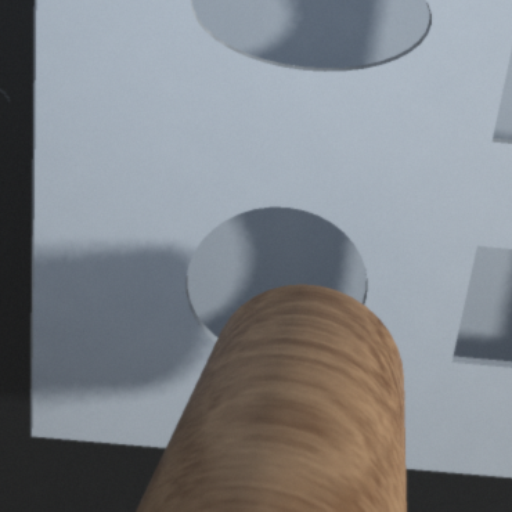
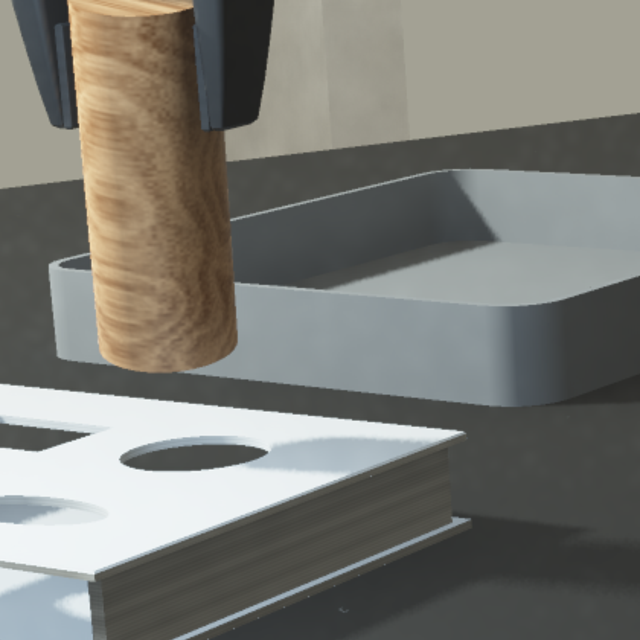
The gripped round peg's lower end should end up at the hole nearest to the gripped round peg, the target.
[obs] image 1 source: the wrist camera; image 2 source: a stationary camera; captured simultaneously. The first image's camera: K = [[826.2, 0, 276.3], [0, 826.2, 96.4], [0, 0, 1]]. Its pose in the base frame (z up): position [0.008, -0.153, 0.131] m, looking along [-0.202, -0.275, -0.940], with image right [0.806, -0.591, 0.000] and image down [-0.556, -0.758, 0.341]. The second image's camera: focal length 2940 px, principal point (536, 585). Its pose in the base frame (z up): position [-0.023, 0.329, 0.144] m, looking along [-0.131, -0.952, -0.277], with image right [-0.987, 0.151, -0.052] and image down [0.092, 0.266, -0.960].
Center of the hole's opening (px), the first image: (276, 288)
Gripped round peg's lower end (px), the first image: (306, 375)
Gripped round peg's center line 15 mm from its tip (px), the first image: (292, 439)
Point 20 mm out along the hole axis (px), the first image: (276, 371)
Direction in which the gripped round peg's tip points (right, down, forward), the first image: [0.14, -0.16, 0.98]
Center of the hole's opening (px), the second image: (195, 453)
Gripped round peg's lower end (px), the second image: (168, 343)
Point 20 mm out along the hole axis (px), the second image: (186, 348)
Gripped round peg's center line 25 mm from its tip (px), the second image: (158, 217)
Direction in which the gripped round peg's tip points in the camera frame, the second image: [0.01, 0.87, 0.49]
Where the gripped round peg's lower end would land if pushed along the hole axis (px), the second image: (178, 451)
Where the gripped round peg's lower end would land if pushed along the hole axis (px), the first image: (302, 288)

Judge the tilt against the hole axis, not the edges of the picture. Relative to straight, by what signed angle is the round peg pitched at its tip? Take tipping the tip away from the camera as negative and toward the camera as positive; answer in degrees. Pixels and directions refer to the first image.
-11°

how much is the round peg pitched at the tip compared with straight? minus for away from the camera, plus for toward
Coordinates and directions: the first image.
-11°

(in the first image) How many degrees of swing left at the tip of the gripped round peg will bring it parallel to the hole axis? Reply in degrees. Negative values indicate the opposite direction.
8

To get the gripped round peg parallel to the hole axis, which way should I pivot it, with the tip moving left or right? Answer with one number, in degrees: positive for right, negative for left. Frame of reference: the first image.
-8

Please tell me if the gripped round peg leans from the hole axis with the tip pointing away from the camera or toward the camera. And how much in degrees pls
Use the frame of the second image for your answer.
Away, 13°

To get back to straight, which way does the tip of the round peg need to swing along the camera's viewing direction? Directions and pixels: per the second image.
Toward the camera
